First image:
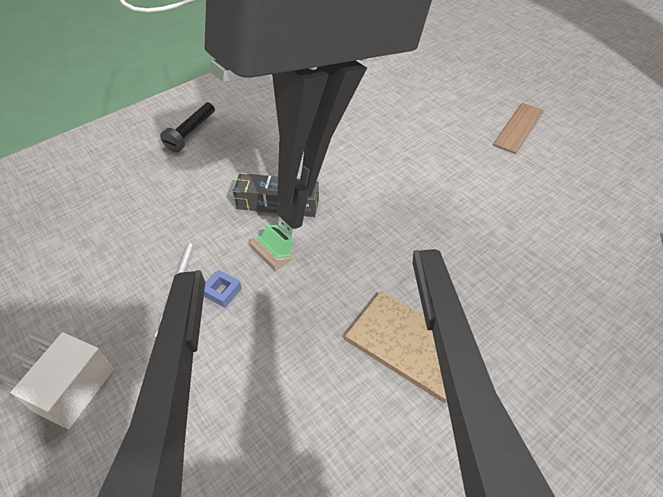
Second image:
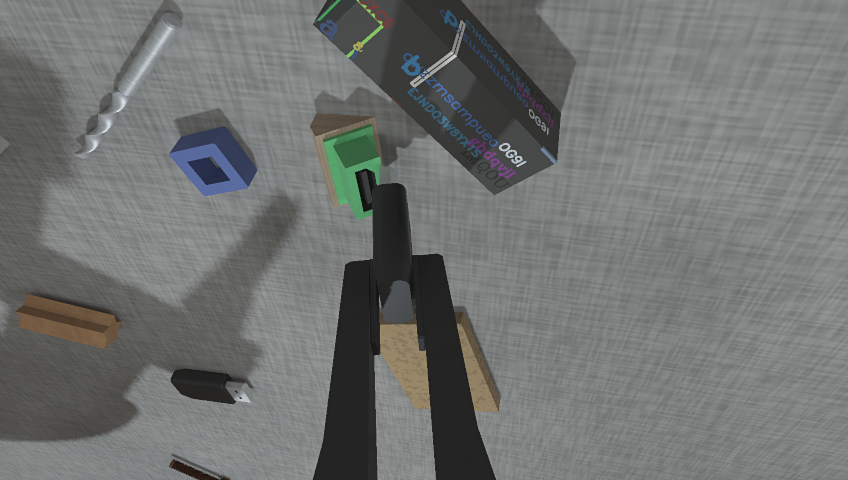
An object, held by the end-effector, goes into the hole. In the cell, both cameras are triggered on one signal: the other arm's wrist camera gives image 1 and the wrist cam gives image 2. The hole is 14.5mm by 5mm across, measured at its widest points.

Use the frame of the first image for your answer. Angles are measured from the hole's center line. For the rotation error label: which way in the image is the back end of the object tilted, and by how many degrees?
Left, 11°
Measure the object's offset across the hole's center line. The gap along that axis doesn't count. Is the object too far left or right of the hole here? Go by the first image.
right
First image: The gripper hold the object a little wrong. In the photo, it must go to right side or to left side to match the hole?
Left side
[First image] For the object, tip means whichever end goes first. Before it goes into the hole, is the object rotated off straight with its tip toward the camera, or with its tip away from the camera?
It's rotated with its tip away from the camera.
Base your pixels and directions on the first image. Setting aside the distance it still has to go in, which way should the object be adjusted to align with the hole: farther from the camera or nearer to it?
Nearer
